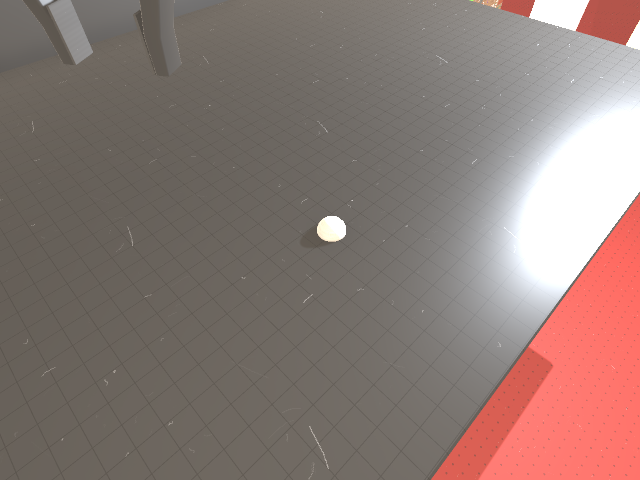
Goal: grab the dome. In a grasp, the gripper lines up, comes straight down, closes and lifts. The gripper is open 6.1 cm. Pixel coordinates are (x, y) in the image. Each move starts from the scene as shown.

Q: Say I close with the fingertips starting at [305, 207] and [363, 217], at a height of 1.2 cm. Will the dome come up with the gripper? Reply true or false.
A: false

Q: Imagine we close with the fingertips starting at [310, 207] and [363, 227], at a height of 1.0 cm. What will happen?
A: It slips out of the fingers as they lift.
